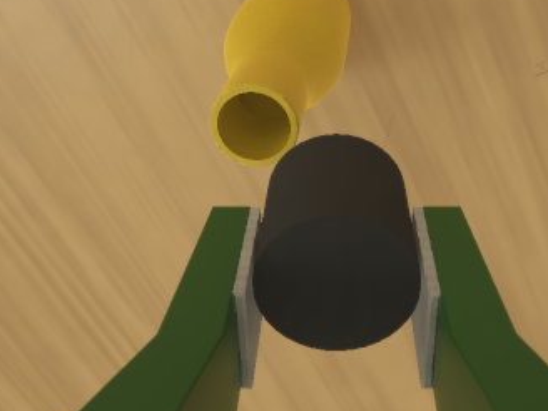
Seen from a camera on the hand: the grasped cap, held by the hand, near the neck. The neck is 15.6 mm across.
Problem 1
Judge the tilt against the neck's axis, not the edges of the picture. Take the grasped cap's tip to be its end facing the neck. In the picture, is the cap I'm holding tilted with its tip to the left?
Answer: Yes
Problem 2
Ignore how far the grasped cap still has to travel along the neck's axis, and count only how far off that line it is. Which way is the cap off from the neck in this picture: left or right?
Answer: right
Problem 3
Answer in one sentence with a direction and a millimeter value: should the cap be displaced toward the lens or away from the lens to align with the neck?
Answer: It should be displaced 2 mm toward the lens.
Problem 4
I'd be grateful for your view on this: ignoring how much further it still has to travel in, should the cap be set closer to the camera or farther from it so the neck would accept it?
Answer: closer
